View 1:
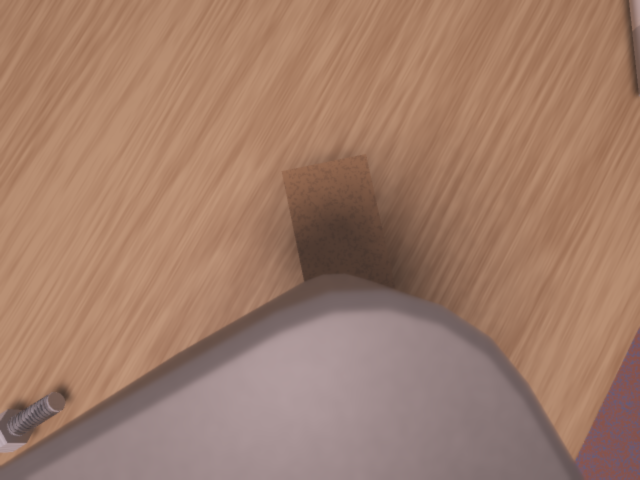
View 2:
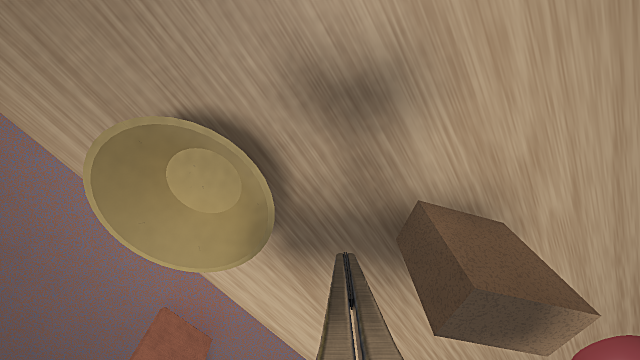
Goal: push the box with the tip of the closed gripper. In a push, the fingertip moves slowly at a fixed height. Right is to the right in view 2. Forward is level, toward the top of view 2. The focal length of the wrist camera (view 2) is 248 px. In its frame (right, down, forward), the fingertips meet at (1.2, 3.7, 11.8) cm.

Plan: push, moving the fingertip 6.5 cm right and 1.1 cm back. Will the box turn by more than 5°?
Yes

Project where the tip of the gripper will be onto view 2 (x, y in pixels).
(475, 273)

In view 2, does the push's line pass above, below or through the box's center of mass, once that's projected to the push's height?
Above it
